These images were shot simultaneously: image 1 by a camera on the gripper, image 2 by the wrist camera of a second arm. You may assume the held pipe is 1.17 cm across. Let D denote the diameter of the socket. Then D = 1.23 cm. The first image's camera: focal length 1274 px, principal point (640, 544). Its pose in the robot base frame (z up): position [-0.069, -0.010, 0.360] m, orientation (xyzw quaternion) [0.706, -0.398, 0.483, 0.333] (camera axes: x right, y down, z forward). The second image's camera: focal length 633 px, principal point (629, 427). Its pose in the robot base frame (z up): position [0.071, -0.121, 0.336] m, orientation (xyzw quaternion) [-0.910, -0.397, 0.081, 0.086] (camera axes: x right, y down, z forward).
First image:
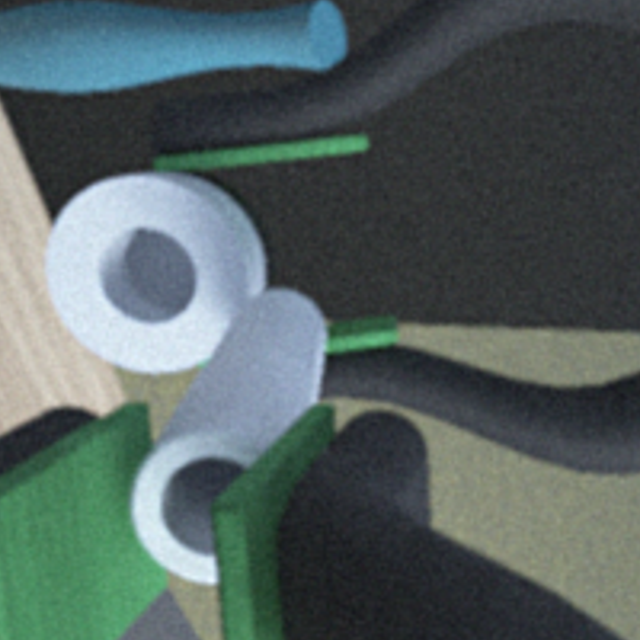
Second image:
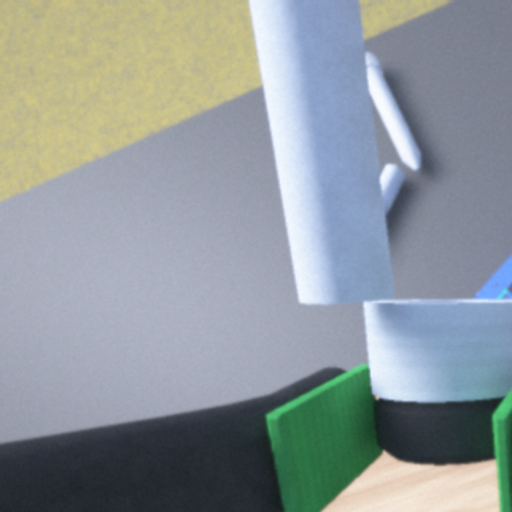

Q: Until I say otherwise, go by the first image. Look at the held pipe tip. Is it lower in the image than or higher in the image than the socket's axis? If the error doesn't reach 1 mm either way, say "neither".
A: lower
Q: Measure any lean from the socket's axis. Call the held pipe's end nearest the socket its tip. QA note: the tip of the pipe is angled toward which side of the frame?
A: Left
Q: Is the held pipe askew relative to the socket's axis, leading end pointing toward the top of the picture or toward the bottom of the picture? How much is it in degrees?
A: 0.1° down
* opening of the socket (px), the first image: (148, 276)
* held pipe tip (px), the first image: (280, 333)
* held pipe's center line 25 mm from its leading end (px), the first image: (267, 367)
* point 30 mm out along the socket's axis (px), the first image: (78, 308)
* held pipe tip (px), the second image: (348, 298)
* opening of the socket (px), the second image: (449, 301)
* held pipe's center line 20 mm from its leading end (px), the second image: (325, 135)
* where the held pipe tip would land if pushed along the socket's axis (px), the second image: (349, 303)
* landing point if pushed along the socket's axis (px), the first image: (280, 333)
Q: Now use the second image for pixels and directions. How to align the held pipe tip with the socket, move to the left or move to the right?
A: right
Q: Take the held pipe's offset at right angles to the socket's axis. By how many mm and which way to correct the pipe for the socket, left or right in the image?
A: 13.8 mm right
